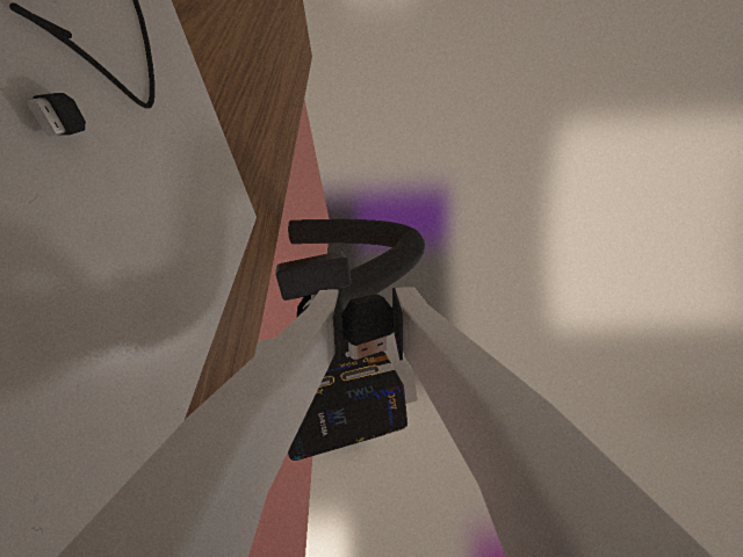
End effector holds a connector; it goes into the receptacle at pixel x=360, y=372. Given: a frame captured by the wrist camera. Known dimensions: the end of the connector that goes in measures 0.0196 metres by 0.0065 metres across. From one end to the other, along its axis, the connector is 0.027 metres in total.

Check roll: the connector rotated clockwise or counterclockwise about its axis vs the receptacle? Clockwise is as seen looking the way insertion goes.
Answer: counterclockwise

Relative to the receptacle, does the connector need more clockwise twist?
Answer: Yes.

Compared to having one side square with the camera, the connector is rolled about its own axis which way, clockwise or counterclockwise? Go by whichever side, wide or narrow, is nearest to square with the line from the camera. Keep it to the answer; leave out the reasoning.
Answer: counterclockwise

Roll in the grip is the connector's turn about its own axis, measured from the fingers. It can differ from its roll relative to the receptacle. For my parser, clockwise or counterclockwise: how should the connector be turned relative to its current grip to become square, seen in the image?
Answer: clockwise

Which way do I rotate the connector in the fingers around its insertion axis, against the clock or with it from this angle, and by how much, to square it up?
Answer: With the clock, 31°

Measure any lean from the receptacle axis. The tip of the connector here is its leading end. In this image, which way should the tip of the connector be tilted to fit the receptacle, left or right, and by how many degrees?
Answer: Right, 5 degrees

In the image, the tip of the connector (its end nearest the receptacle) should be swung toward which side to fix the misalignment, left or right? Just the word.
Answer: right

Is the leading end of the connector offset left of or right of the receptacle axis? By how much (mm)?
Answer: 5.7 mm right

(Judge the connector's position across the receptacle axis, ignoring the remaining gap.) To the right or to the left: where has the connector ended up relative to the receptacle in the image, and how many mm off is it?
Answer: To the right, 5.7 mm

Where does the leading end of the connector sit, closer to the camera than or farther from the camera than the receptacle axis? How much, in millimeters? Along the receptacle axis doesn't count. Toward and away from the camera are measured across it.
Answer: 13.2 mm closer

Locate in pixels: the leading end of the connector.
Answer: [369, 351]

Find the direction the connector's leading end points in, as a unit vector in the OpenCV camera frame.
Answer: [0.03, 0.96, 0.28]

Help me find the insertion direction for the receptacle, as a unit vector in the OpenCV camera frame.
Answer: [0.12, 0.95, 0.30]

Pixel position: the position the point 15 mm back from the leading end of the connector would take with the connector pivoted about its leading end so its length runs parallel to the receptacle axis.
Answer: [365, 322]

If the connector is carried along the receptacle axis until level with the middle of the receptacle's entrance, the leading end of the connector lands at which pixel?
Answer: [373, 386]
